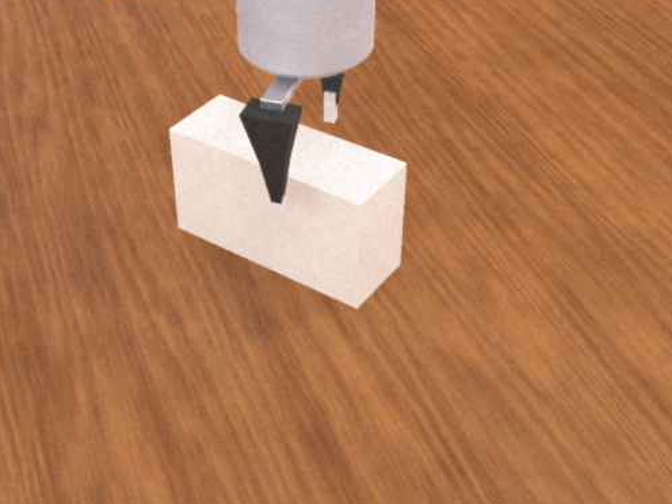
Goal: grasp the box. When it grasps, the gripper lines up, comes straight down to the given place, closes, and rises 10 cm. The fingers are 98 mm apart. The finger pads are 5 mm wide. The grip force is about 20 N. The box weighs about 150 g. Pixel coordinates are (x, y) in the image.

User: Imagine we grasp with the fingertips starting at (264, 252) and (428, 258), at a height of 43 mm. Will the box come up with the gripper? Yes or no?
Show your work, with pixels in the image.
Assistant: Way in: clear.
The fingers overlap it by 37 mm from their tips.
They meet a corner or a slope.
That's too steep for friction to hold.
Answer: No
